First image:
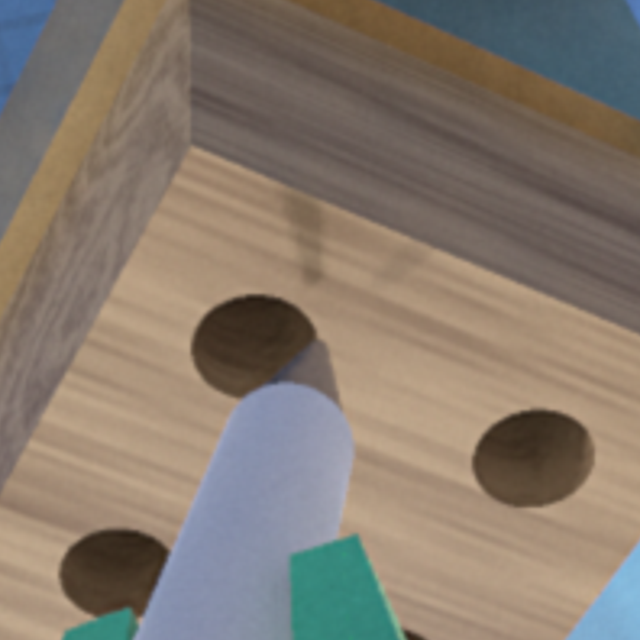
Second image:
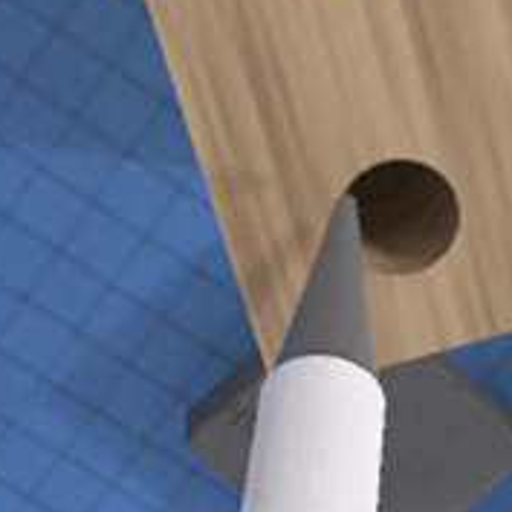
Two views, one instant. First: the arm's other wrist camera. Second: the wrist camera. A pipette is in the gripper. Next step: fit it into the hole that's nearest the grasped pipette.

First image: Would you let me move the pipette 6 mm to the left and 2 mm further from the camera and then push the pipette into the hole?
Not yet. Swing the pipette's rear end 7° to the right and 19° further from the camera, pivoting on its tip. Then make that move, and slide it straight in.
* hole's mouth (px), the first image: (255, 348)
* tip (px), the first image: (318, 349)
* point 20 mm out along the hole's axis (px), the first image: (263, 489)
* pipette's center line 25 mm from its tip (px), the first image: (289, 441)
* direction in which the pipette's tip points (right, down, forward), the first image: [0.13, -0.15, 0.98]
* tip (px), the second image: (345, 202)
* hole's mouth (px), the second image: (398, 218)
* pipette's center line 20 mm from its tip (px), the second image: (328, 348)
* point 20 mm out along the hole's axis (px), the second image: (421, 294)
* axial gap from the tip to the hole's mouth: 3 mm
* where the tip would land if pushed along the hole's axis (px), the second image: (343, 191)
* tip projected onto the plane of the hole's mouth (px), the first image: (316, 328)
